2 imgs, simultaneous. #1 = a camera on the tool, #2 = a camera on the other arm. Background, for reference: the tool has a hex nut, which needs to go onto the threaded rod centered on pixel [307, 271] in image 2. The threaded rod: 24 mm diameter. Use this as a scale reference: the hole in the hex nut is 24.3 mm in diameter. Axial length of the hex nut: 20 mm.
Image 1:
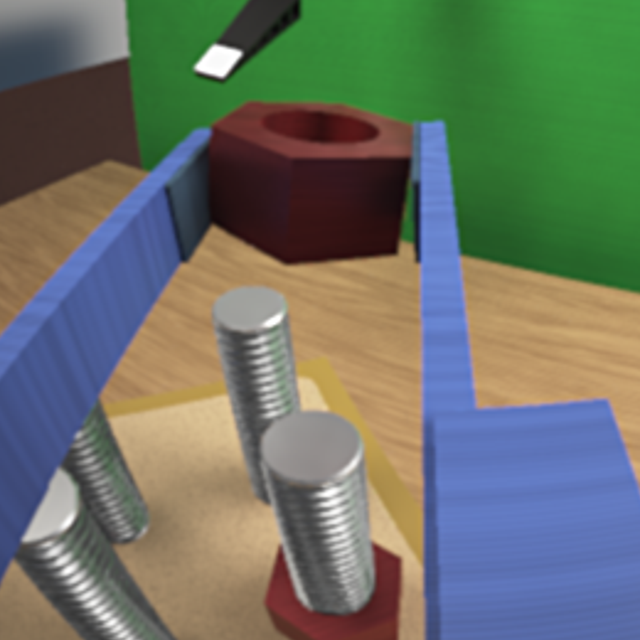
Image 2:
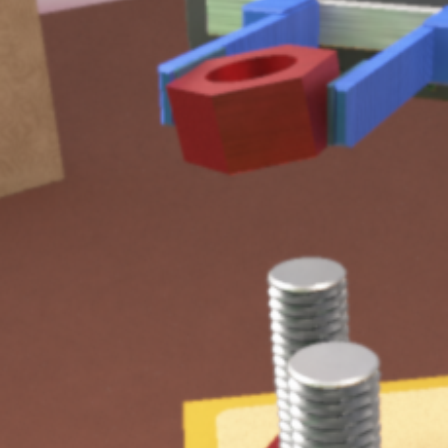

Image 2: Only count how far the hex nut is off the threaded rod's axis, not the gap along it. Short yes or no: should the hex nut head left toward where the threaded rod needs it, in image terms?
No
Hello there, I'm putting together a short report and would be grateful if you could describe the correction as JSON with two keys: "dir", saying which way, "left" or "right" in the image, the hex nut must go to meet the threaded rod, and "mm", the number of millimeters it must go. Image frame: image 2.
{"dir": "right", "mm": 9.0}
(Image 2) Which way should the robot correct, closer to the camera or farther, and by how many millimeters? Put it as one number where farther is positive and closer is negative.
+20.0 mm
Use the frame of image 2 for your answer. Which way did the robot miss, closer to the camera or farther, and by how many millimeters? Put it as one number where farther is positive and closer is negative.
-20.0 mm
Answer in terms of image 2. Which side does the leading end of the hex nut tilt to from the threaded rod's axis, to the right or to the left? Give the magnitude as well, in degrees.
Right, 8°
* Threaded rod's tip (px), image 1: [310, 443]
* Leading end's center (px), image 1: [311, 218]
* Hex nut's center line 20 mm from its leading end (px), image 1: [320, 127]
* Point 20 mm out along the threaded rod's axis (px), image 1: [301, 378]
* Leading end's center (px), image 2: [267, 145]
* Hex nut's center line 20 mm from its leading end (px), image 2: [251, 69]
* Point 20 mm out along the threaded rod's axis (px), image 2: [303, 208]
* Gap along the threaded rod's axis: 0.0452 m
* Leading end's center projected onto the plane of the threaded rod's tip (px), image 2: [277, 301]
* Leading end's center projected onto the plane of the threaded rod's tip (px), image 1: [325, 379]
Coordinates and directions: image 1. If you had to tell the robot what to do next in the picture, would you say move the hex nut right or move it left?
I'd say move it left.
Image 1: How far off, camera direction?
21.2 mm too far from the camera.
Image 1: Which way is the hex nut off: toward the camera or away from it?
Away from the camera, 21.2 mm.
